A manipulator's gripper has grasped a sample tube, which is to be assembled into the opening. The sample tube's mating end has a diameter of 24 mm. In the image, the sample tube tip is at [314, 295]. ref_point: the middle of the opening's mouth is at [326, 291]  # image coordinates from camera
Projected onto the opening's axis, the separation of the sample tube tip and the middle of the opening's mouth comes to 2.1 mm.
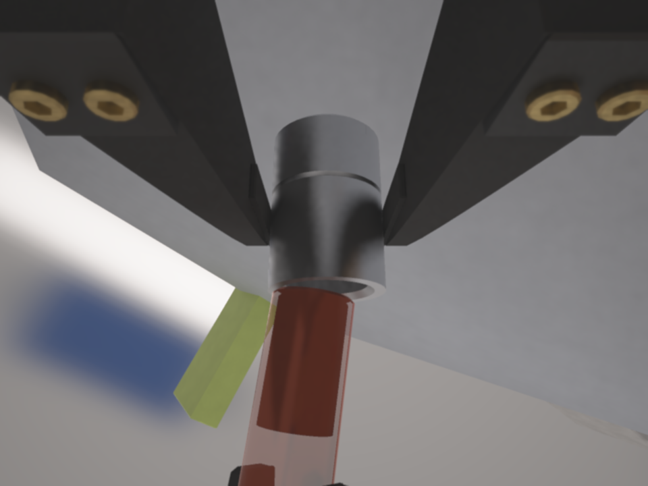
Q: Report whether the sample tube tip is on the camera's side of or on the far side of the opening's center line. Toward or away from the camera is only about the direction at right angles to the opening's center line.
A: camera's side
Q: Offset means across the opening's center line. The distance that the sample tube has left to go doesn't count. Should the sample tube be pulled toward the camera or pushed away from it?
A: pushed
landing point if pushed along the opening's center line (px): [314, 288]
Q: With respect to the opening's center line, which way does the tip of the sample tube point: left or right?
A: right
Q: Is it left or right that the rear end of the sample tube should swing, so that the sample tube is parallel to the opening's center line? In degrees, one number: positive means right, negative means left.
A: 8
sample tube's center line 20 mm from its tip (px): [303, 366]
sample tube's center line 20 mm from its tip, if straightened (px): [313, 367]
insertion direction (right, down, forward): [0.00, -0.94, 0.33]
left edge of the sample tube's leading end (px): [277, 290]
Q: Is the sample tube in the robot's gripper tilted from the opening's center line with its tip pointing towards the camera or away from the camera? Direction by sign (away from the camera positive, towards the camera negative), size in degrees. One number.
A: -1
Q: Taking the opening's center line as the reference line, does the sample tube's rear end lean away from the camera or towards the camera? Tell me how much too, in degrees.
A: 1 deg away
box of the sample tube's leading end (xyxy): [277, 286, 350, 303]
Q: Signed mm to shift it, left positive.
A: -3.7 mm
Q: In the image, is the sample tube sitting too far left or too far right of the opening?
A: Left
